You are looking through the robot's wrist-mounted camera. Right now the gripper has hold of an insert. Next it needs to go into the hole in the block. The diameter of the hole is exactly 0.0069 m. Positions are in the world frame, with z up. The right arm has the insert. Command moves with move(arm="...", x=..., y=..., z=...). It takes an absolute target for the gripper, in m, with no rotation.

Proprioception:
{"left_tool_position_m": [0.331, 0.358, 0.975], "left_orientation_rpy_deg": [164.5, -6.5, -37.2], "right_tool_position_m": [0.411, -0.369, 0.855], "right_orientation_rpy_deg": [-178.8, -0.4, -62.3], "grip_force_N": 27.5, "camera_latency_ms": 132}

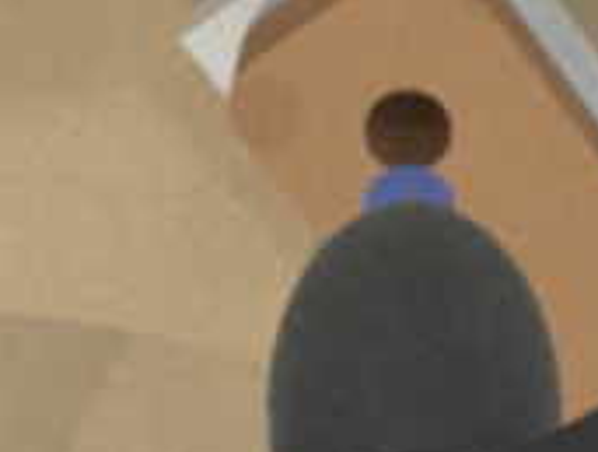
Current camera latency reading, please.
132 ms
